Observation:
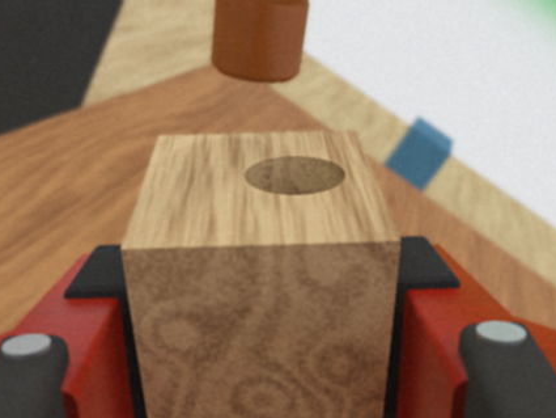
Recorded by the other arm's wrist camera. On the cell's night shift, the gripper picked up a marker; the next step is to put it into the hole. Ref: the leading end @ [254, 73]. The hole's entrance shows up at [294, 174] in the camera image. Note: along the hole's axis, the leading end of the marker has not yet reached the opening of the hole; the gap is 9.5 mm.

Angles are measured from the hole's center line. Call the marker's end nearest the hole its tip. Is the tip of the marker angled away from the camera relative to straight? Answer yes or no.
no

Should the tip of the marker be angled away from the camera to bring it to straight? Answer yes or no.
yes

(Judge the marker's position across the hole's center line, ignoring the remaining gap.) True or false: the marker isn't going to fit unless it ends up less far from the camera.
True

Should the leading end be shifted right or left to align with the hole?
right

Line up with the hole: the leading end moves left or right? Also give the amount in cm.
right, 0.54 cm

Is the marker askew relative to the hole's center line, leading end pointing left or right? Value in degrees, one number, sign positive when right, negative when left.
-8
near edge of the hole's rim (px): [296, 195]
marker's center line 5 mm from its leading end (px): [258, 36]
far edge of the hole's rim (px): [293, 156]
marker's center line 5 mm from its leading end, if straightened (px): [253, 36]
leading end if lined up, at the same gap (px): [295, 103]
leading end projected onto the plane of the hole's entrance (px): [256, 136]
